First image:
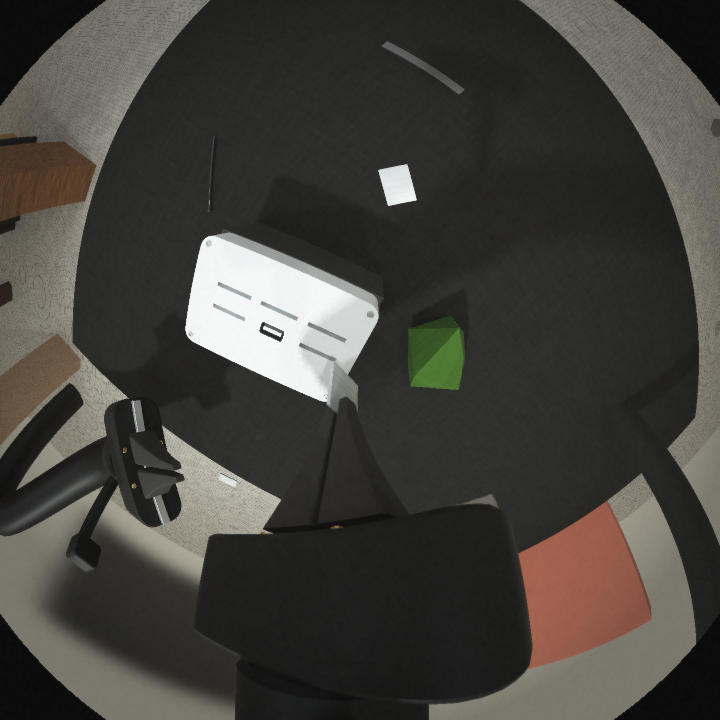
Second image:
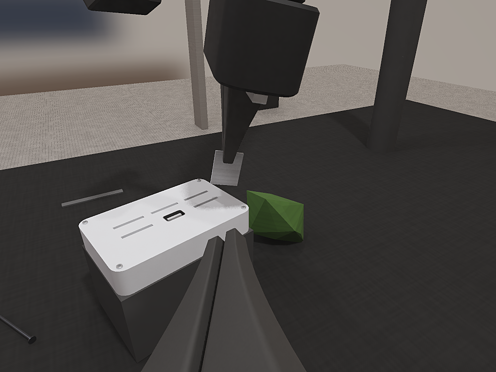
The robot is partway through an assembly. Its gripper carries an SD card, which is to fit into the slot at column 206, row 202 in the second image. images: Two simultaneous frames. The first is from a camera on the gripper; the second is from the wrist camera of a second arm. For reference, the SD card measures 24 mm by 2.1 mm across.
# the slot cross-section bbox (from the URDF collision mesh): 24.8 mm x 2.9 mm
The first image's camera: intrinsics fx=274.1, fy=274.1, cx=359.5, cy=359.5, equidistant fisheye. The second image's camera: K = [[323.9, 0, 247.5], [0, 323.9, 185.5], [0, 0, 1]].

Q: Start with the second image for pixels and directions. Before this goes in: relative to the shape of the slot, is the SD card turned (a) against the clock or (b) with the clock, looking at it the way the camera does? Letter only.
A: b
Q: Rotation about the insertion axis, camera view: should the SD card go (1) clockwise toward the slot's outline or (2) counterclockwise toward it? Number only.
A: 2
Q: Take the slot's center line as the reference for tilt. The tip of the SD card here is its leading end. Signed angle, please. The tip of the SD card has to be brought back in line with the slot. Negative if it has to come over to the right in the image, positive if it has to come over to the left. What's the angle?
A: -11°
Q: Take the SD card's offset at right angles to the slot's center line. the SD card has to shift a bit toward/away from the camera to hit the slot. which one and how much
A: toward, 11.6 mm
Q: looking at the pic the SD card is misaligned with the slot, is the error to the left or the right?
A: to the right
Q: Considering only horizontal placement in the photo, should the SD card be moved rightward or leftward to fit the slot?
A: It should be moved leftward.
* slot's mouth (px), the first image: [317, 352]
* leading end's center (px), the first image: [345, 374]
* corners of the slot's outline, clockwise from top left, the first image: [300, 342], [336, 358], [334, 362], [298, 346]
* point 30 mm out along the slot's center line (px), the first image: [306, 379]
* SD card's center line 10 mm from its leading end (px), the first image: [344, 386]
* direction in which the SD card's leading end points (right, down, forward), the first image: [0.00, -0.65, 0.76]
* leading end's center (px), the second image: [223, 184]
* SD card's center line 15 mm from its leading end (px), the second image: [226, 169]
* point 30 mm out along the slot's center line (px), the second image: [203, 170]
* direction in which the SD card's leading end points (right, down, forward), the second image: [-0.19, 0.85, 0.48]
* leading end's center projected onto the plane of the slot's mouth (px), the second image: [224, 194]
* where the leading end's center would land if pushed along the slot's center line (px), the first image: [346, 365]
